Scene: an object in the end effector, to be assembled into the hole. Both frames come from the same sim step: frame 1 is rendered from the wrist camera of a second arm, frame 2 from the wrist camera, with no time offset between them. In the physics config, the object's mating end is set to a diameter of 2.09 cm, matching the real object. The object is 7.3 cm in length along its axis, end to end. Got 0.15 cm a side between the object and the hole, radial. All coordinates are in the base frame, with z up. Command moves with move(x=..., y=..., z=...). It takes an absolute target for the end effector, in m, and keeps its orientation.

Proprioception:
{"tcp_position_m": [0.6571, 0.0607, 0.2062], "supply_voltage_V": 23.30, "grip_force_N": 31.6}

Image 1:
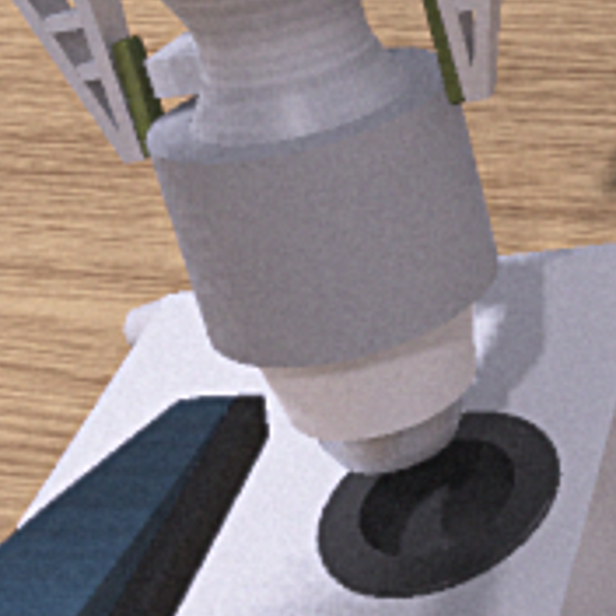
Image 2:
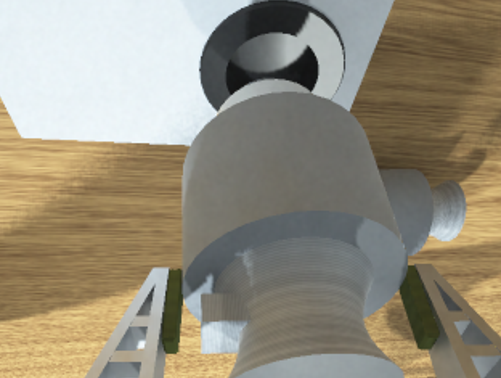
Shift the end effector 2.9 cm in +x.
move(x=0.6861, y=0.0607, z=0.2062)
